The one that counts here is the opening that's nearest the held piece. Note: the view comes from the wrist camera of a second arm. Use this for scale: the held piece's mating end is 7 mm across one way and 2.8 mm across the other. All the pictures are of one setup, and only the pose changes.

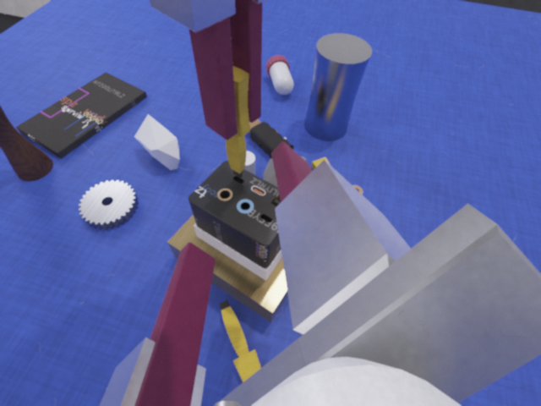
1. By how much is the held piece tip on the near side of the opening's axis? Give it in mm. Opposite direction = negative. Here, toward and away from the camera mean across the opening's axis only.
-0.2

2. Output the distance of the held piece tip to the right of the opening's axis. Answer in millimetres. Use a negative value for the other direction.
-0.1
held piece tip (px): (238, 174)
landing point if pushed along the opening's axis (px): (238, 179)
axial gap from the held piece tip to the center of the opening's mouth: 5.0 mm

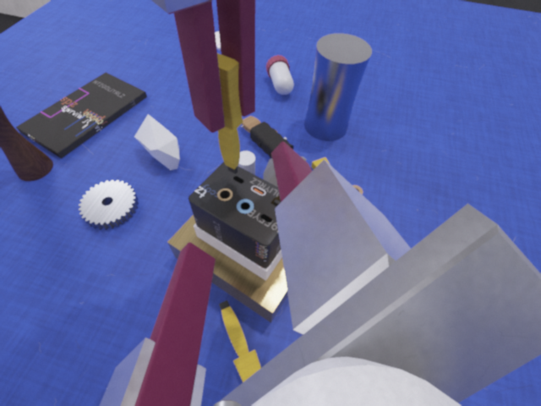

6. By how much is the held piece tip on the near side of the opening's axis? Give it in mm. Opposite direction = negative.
1.2

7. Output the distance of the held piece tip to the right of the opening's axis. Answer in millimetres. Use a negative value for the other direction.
-3.2
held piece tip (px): (232, 170)
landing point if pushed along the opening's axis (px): (233, 181)
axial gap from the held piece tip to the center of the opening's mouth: 10.8 mm

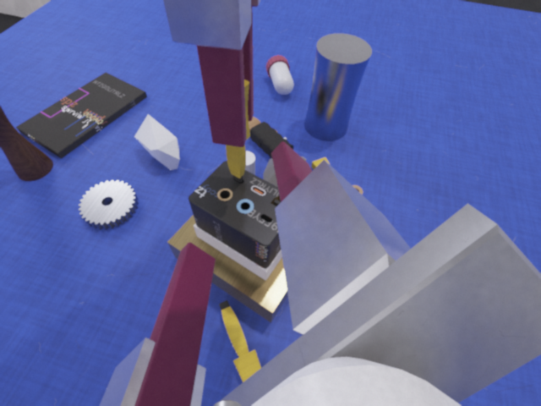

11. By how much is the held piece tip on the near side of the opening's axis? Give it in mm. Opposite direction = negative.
-0.1

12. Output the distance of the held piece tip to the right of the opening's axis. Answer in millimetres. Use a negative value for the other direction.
-0.4
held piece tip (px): (237, 179)
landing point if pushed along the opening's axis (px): (237, 179)
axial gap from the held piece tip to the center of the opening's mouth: 0.2 mm

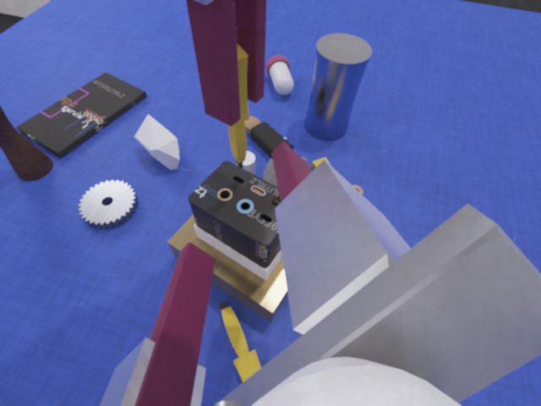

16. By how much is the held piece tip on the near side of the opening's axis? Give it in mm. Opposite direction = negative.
0.0

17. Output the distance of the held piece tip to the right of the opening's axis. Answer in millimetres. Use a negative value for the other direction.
1.3
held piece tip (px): (239, 164)
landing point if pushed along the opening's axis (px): (240, 179)
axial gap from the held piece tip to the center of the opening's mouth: 14.8 mm

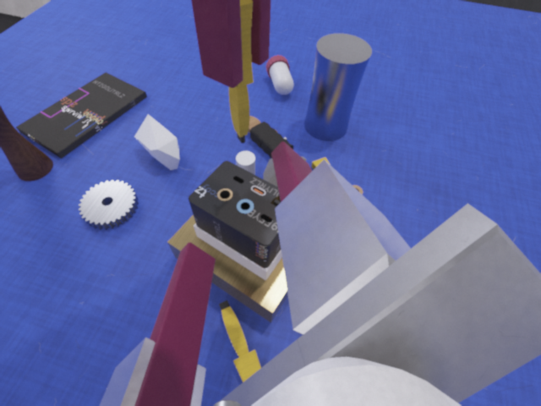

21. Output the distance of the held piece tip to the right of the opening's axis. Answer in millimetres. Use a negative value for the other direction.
3.2
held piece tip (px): (241, 139)
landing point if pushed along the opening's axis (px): (243, 179)
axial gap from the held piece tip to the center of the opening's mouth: 36.1 mm

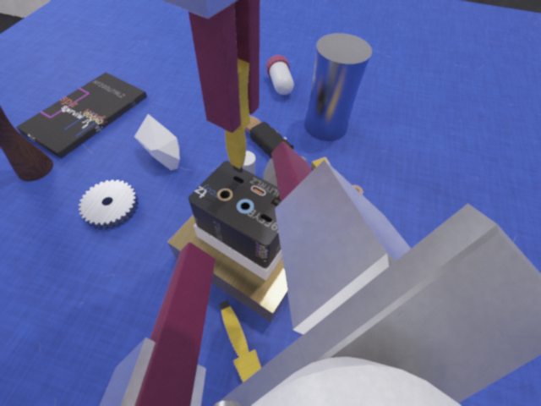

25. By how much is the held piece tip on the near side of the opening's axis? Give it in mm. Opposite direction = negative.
0.0

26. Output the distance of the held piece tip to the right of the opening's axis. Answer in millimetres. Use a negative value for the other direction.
0.0
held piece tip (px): (237, 170)
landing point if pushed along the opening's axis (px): (238, 179)
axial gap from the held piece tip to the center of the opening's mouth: 9.8 mm
